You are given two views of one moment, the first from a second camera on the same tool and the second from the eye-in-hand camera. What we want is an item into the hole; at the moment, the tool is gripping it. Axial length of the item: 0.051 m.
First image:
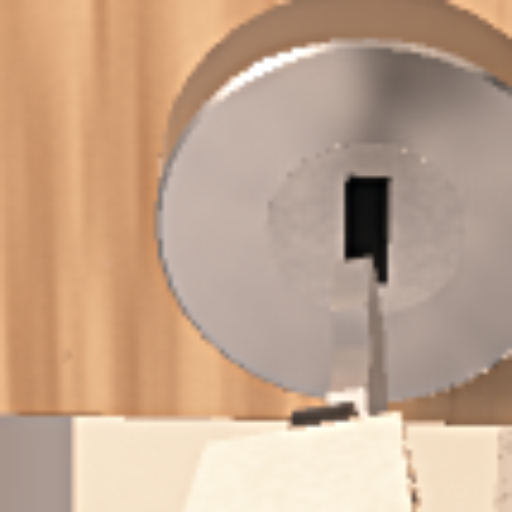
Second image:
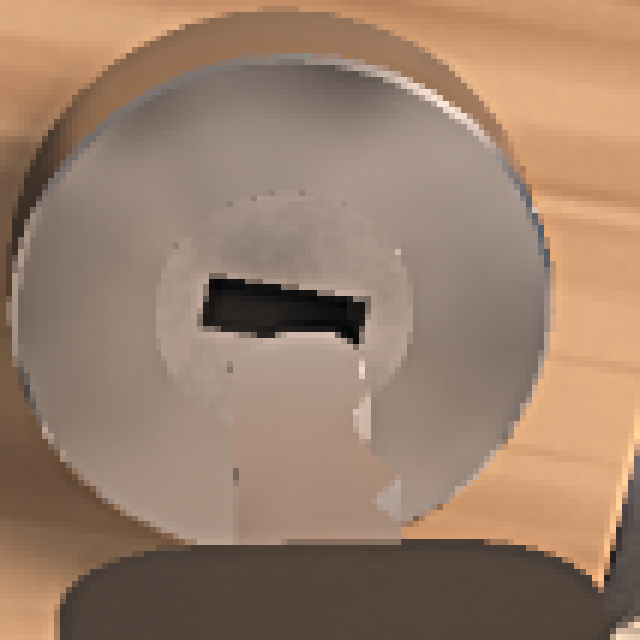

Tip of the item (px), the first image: [357, 273]
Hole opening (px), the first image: [366, 230]
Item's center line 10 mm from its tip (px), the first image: [357, 359]
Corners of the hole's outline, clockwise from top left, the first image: [345, 175], [391, 176], [387, 284], [342, 283]
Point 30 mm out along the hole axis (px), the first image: [368, 480]
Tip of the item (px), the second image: [308, 352]
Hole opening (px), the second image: [284, 313]
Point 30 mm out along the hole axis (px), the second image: [326, 553]
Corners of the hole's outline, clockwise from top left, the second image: [210, 273], [369, 300], [357, 352], [198, 326]
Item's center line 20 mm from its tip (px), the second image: [321, 512]
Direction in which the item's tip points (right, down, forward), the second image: [-0.04, -0.27, 0.96]
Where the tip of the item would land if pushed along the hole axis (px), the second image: [299, 304]
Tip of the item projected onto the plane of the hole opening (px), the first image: [357, 222]
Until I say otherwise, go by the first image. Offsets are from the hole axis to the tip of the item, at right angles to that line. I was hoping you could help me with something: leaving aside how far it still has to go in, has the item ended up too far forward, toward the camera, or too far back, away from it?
forward
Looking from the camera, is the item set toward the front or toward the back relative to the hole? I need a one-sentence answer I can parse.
It is set toward the front.
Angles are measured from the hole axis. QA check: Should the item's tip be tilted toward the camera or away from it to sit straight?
The tip should be tilted 2° away from the camera.
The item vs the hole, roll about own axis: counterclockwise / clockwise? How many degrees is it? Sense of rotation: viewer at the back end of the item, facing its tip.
13° counterclockwise
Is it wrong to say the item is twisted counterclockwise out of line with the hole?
No
